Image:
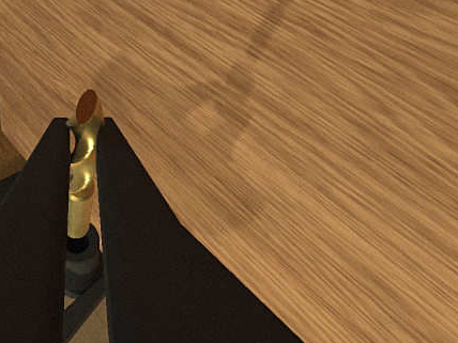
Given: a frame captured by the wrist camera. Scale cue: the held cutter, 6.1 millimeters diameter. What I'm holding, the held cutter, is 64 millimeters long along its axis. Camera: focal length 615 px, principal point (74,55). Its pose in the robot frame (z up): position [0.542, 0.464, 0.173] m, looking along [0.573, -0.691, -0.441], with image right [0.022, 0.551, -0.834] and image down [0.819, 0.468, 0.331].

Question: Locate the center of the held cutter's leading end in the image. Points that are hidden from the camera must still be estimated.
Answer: (76,226)
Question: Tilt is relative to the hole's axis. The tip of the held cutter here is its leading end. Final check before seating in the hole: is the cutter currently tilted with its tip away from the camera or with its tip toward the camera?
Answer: It is tilted with its tip 5° away from the camera.
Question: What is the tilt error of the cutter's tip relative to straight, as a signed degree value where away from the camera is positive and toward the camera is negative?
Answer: +5°
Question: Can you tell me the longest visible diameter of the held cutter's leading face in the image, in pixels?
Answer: 21
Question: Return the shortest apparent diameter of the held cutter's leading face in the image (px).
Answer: 20
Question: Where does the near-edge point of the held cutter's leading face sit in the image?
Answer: (76,236)
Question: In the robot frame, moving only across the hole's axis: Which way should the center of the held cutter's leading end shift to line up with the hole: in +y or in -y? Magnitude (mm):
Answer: 0.1 mm +y
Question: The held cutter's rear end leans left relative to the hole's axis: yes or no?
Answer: no
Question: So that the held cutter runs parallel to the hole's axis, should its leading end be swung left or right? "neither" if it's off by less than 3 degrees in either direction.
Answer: neither
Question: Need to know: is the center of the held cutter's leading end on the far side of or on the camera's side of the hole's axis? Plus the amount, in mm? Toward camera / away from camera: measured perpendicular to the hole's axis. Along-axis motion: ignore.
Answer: 0.1 mm to the far side
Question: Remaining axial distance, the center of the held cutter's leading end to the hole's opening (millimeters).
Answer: 9.6 mm
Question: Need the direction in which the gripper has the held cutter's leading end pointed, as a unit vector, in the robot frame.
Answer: [0.91, -0.36, -0.19]
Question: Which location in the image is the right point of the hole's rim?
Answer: (89,239)
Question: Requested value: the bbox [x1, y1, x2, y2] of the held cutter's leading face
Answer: [65, 216, 86, 236]
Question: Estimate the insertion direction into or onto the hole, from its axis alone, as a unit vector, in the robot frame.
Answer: [0.94, -0.28, -0.18]
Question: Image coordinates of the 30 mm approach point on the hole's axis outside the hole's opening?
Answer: (74,192)
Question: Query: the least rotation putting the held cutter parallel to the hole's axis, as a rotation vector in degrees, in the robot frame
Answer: [1, -1, 5]
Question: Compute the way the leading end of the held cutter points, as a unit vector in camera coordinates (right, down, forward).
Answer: [-0.02, 0.52, 0.85]
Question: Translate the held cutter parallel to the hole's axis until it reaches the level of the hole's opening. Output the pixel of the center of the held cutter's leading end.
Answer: (76,239)
